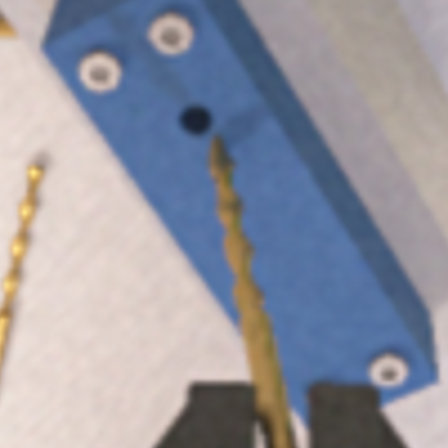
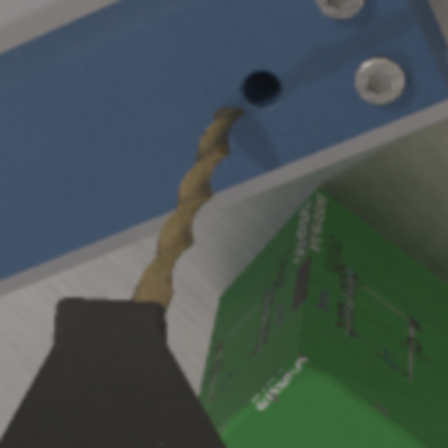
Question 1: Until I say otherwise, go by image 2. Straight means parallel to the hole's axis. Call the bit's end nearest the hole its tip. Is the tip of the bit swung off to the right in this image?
Yes.
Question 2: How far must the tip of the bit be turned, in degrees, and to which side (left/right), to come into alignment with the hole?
4.7 degrees, left
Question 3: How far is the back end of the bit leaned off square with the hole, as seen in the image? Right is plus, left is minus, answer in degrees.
-4.7°
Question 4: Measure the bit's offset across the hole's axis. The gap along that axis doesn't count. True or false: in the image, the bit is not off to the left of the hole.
False
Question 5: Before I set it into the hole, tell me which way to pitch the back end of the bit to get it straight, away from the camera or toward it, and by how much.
Toward the camera by 9.8°
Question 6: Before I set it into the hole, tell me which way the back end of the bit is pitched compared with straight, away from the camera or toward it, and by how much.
Away from the camera by 9.8°
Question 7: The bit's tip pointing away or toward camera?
toward
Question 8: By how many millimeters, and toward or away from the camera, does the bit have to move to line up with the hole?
3.0 mm toward the camera.
